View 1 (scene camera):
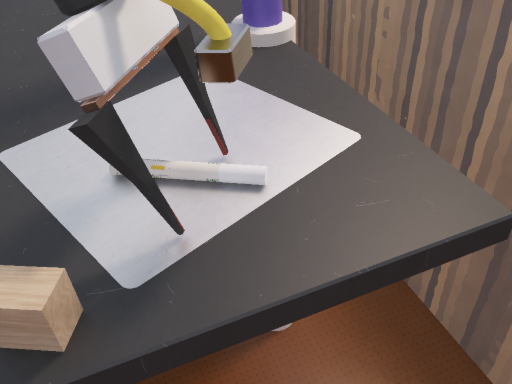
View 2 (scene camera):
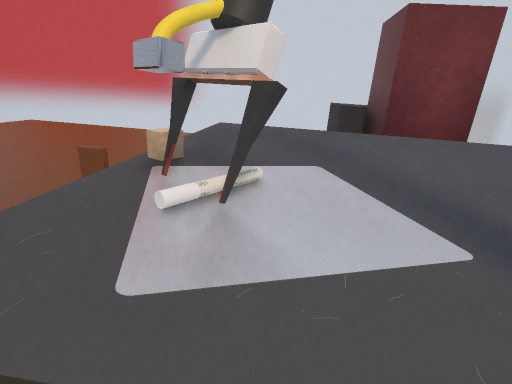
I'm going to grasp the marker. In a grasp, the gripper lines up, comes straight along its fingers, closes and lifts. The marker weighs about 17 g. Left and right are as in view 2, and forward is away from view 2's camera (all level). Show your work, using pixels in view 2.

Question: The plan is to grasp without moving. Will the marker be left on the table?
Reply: Open fingertips: [164, 175] and [220, 202]
Their height above the table: 4 mm
Way in: clear.
The fingers overlap it by 14 mm from their tips.
Width at the pads: 16 mm
Once gripped, the pads press on it head-on.
Weight: about 17 g
Center of mass: [216, 184]
The pads can hold that.
Answer: No.
